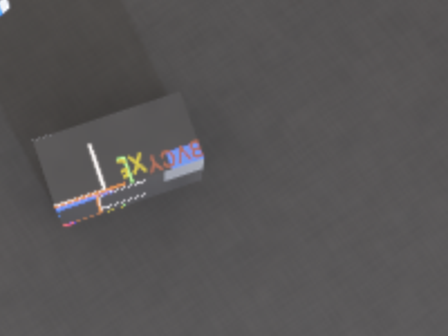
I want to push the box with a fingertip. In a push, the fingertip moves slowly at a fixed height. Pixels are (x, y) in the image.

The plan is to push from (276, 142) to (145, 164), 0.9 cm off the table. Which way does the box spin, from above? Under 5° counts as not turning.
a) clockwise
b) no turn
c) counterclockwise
b

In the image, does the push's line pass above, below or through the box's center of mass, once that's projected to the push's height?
Through it

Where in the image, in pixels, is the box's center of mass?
(120, 161)

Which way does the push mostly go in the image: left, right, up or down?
left
